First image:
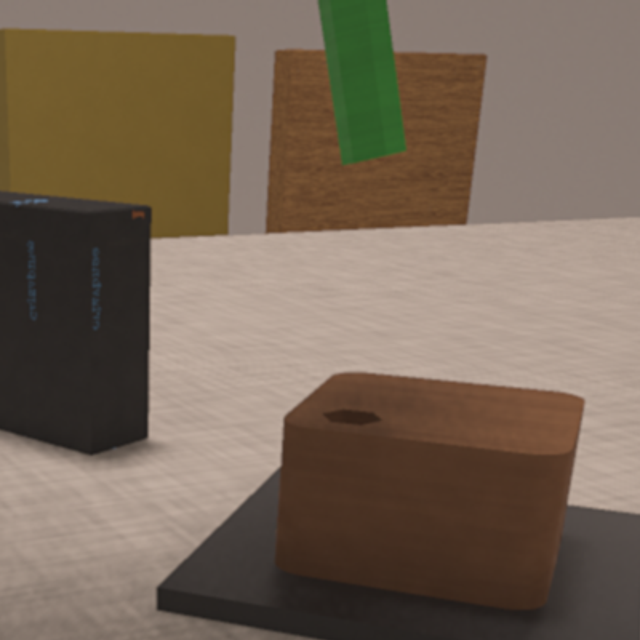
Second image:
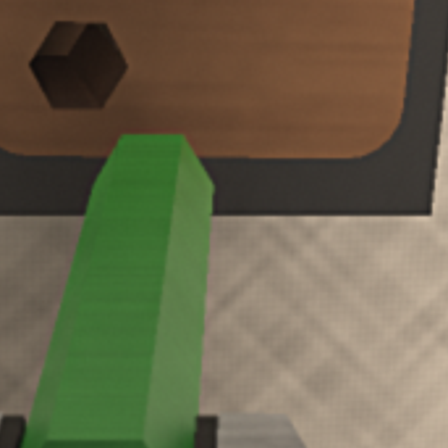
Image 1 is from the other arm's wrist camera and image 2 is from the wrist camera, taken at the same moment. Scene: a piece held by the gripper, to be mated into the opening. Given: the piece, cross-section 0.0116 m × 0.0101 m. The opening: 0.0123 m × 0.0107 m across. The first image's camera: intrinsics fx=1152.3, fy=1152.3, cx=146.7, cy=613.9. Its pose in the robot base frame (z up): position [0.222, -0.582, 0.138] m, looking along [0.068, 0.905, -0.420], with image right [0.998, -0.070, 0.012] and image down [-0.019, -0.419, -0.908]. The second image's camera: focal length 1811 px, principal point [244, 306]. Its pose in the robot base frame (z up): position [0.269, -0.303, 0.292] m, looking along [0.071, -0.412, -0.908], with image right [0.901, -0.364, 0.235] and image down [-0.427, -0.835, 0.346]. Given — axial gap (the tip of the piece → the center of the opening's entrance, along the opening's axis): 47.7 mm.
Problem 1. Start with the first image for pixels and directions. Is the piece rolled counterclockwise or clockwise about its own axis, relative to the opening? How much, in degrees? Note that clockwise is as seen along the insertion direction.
4 degrees counterclockwise

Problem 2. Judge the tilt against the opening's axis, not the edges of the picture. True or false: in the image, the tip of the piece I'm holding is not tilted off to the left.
True

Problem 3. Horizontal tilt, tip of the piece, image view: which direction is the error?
Right

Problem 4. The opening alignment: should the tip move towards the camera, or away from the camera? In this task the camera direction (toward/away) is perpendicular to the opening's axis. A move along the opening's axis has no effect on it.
away

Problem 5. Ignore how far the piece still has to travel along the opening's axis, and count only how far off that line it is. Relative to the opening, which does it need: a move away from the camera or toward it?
away

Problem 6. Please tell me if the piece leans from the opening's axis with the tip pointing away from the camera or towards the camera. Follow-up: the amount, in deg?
2 degrees towards

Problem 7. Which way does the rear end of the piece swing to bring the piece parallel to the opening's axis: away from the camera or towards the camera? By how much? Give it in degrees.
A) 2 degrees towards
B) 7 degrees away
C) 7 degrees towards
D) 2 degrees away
A
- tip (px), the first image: [374, 158]
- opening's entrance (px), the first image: [352, 417]
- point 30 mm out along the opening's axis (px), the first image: [365, 259]
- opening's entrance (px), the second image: [78, 65]
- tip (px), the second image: [153, 184]
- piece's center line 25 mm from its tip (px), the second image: [138, 270]
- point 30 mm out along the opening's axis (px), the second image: [122, 130]
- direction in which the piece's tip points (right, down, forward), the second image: [0.00, -0.35, 0.94]
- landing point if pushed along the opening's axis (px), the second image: [78, 71]
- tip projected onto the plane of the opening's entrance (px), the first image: [351, 417]
